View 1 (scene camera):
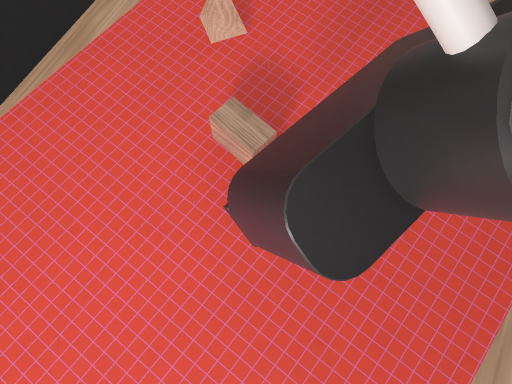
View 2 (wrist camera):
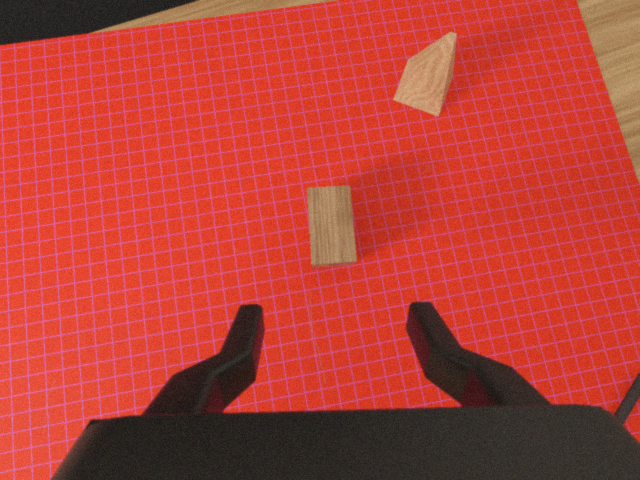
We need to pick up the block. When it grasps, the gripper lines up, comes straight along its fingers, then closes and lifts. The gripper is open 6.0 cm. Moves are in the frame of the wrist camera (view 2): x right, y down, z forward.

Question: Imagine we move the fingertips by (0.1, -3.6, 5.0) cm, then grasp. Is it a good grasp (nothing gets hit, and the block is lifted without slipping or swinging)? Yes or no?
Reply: Yes

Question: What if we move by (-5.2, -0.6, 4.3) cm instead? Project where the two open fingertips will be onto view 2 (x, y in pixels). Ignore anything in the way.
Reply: (183, 289) and (292, 288)

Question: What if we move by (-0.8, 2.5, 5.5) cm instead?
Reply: (267, 338) and (367, 336)

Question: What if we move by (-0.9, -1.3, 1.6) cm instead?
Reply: (251, 283) and (379, 281)

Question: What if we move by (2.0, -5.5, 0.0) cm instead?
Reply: (311, 186) and (454, 185)

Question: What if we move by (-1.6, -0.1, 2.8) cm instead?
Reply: (241, 302) and (359, 300)

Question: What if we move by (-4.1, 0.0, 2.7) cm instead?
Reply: (192, 306) and (311, 304)
